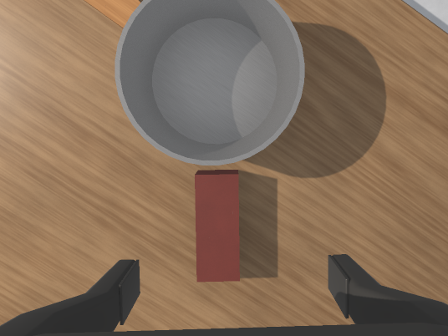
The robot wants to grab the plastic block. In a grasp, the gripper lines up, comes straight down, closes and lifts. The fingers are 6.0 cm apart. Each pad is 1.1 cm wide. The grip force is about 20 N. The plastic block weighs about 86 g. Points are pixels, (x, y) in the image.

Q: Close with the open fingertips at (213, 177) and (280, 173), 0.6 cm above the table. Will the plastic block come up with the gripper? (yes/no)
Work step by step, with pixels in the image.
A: Way in: a finger hits the plastic block at (212, 188).
Answer: no
